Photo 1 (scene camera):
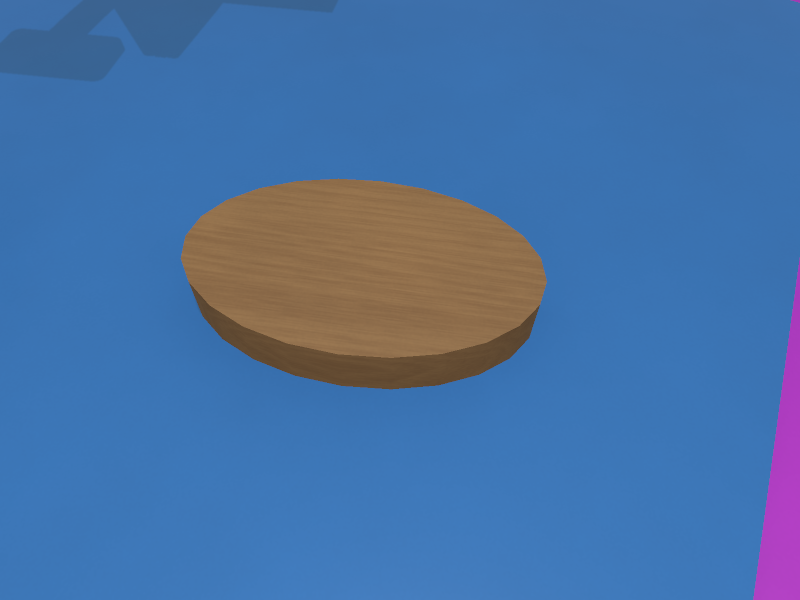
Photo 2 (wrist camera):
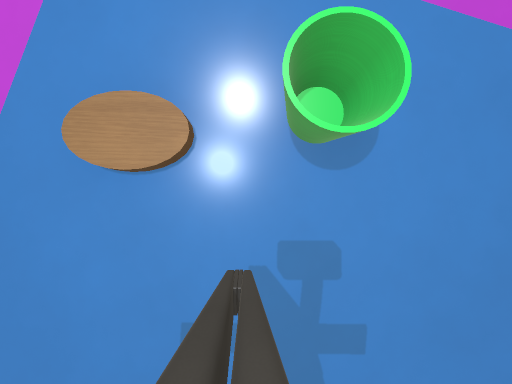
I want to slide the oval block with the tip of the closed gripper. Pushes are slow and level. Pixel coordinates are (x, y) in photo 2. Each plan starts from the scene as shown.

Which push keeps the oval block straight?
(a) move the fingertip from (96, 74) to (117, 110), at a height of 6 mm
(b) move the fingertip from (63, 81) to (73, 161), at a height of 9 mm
(a)

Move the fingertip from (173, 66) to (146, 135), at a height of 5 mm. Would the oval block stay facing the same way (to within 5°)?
No.

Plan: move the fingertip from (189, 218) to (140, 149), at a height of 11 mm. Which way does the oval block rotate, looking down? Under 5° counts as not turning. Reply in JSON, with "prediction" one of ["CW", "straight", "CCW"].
{"prediction": "straight"}

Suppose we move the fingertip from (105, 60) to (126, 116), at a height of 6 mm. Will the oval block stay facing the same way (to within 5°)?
Yes.

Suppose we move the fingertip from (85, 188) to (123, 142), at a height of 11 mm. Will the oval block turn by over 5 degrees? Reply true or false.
false

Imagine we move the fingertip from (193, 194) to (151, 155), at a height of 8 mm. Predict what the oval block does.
It slides along with almost no turn.
